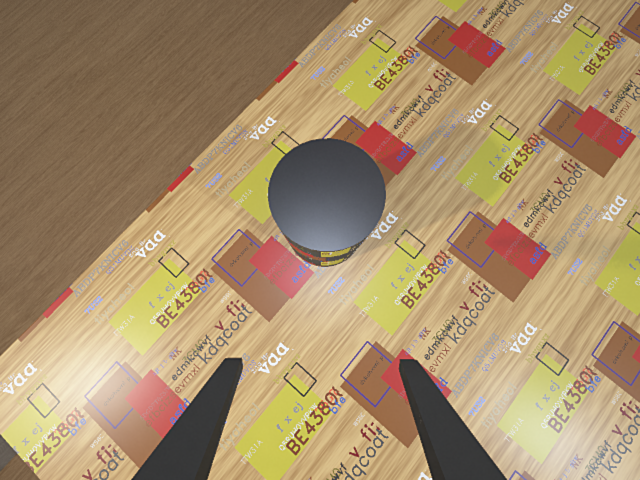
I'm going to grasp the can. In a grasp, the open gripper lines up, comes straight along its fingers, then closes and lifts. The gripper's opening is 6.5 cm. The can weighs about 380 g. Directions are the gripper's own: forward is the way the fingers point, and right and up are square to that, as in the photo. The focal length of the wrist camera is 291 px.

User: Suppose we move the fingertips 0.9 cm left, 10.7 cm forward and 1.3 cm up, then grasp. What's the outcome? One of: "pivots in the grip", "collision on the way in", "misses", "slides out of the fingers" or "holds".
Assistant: collision on the way in

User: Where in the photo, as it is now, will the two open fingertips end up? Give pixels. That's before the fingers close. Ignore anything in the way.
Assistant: (265, 243) and (352, 243)

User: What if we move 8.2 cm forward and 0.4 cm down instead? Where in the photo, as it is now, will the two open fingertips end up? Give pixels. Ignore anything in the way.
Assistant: (273, 279) and (368, 279)

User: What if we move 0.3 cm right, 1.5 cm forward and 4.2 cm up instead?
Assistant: (251, 255) and (407, 256)

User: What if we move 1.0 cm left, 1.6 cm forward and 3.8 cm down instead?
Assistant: (237, 398) and (364, 399)

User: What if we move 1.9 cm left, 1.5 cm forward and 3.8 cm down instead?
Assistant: (218, 399) and (346, 400)

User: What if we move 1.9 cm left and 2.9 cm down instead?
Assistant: (205, 413) and (350, 414)

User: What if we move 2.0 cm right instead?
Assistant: (289, 362) and (446, 364)

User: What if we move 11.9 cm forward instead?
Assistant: (280, 253) and (362, 253)
